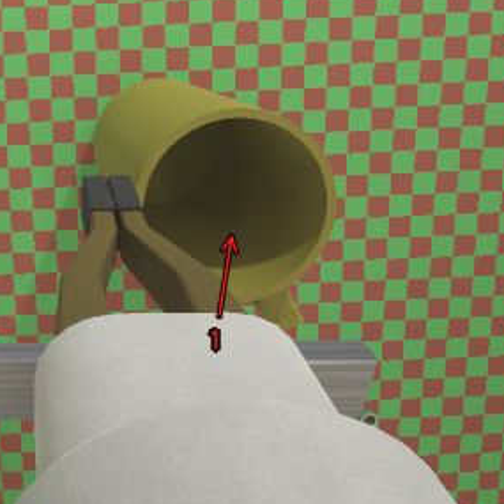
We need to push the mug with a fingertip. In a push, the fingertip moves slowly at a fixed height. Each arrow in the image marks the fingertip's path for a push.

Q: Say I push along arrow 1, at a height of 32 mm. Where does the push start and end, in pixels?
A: From [219, 316] to [231, 237]

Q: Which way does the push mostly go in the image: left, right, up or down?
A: up

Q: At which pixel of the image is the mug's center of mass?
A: [190, 176]

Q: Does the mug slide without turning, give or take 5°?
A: No.
